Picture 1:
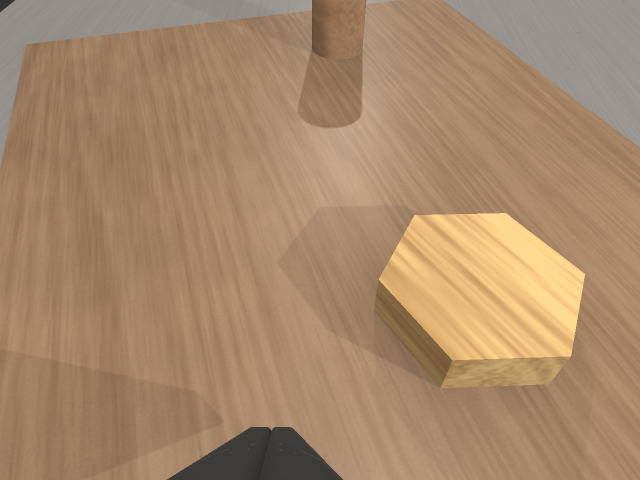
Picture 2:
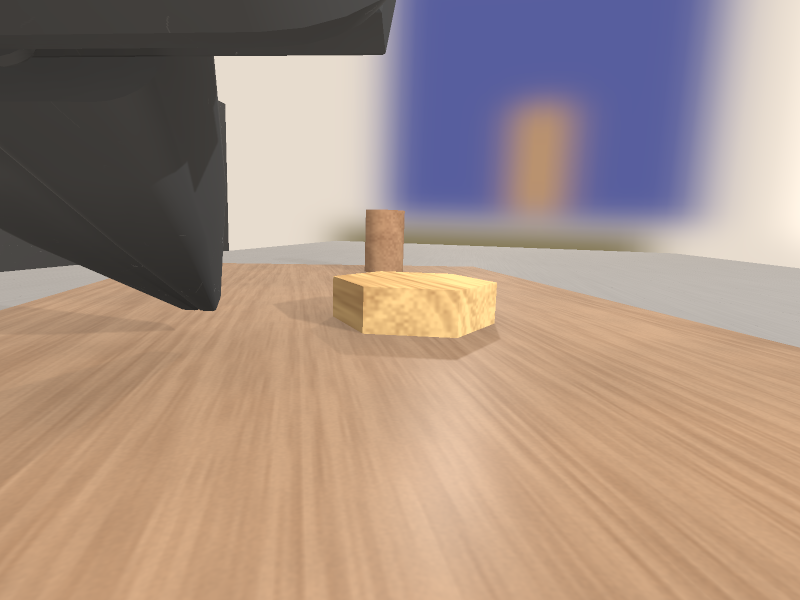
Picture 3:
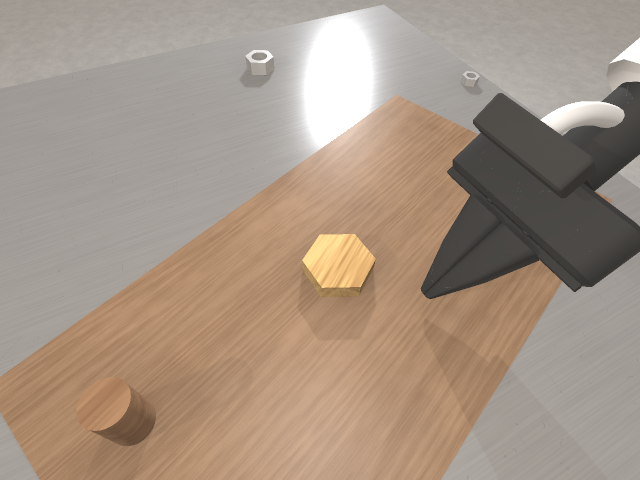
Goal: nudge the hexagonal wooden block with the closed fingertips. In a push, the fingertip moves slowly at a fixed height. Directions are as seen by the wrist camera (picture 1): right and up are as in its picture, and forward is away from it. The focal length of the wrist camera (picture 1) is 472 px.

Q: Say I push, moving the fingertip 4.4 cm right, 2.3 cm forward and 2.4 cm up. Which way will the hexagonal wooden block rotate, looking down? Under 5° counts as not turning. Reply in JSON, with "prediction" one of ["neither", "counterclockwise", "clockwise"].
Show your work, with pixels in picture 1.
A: The push goes from (271, 436) to (437, 317).
In picture 1, it goes mostly right.
The center of mass is at (476, 292). Projected to the push's height, it's at (478, 287).
The push's line passes through the center of mass.
Pushing right, through the center of mass, slides it with almost no turn.
Answer: {"prediction": "neither"}

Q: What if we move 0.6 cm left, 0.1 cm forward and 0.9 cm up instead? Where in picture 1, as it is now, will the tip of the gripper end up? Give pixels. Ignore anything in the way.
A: (245, 397)

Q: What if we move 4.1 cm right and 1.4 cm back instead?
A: (464, 464)

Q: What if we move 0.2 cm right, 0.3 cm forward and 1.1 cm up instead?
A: (282, 385)
